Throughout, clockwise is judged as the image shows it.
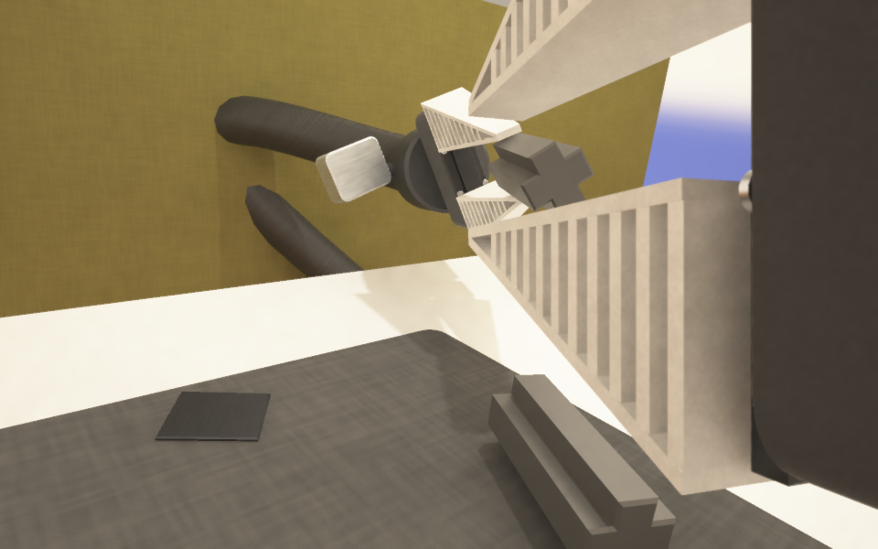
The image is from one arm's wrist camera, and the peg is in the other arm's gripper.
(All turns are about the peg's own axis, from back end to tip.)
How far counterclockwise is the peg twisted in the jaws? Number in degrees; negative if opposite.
10
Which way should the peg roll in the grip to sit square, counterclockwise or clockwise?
Clockwise
